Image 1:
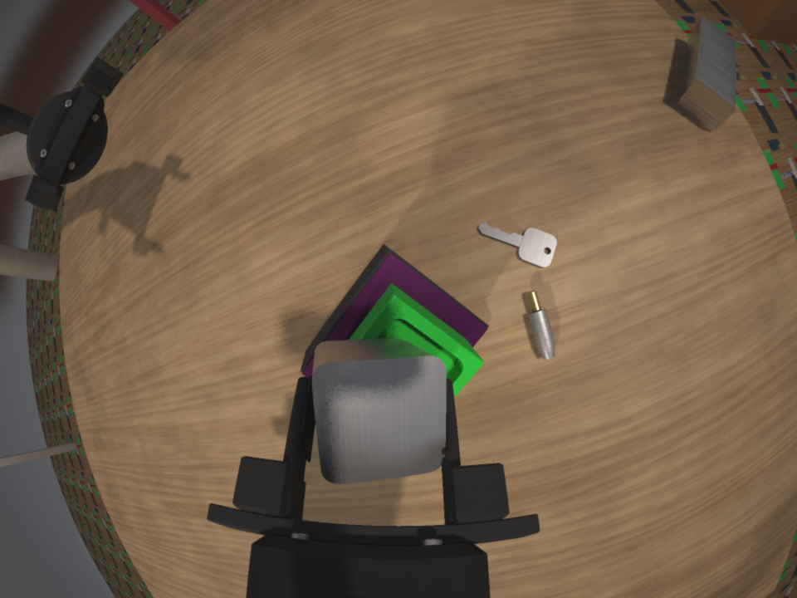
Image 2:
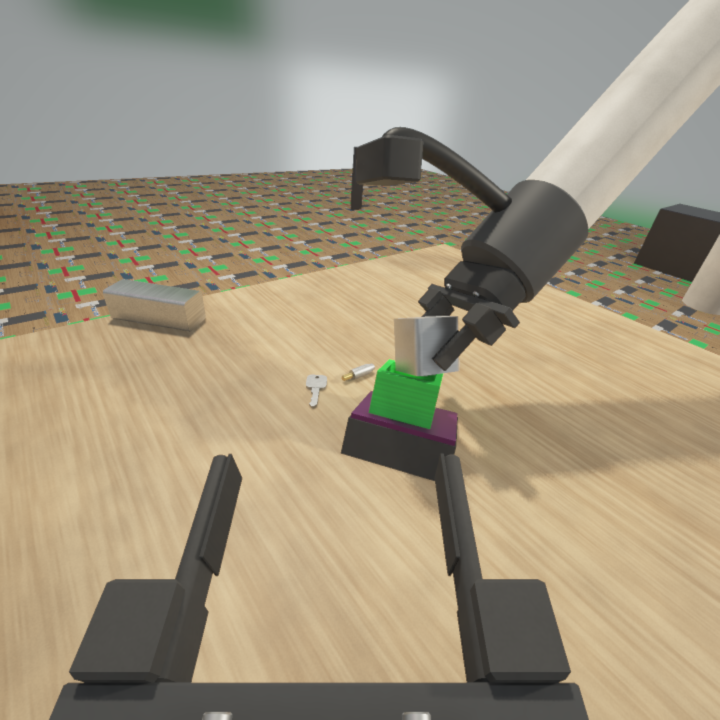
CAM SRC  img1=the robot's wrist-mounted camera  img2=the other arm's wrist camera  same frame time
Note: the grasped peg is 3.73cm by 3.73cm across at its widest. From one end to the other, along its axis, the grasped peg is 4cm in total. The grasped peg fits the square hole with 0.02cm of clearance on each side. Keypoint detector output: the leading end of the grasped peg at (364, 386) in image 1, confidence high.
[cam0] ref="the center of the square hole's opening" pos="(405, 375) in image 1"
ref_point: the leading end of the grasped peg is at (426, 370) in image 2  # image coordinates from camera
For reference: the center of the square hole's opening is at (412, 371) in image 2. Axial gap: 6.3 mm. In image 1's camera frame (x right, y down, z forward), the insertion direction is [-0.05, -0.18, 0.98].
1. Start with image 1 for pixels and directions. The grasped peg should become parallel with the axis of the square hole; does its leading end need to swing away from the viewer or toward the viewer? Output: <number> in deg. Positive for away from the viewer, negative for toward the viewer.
-10
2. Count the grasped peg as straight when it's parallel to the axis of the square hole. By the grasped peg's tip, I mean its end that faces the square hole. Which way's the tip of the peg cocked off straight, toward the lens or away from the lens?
Away
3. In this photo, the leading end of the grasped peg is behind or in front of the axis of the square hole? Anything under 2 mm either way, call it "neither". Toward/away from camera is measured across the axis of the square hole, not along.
neither
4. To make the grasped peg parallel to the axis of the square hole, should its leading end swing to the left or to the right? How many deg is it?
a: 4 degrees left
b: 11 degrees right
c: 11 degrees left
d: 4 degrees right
b
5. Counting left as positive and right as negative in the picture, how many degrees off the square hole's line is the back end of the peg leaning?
-11°
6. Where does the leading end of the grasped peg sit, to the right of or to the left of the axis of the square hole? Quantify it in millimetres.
Left, 17 mm
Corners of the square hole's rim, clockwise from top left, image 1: (396, 313), (468, 365), (412, 429), (341, 384)
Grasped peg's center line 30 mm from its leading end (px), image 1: (377, 412)
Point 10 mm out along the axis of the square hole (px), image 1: (406, 386)
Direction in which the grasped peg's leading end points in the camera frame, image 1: [-0.23, -0.01, 0.97]
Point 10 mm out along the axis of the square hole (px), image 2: (415, 359)
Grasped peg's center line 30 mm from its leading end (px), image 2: (425, 330)
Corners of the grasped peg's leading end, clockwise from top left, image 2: (393, 369), (433, 365), (462, 370), (418, 376)
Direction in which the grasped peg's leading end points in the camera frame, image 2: [0.05, 0.99, 0.12]
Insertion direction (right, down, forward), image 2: [-0.18, 0.96, 0.22]
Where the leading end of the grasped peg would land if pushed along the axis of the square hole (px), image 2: (424, 378)
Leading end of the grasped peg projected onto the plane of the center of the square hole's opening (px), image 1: (364, 379)
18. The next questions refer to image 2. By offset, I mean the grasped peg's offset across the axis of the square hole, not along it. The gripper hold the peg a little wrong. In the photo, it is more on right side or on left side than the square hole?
Right side
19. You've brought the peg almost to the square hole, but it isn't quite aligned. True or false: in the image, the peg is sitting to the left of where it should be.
False
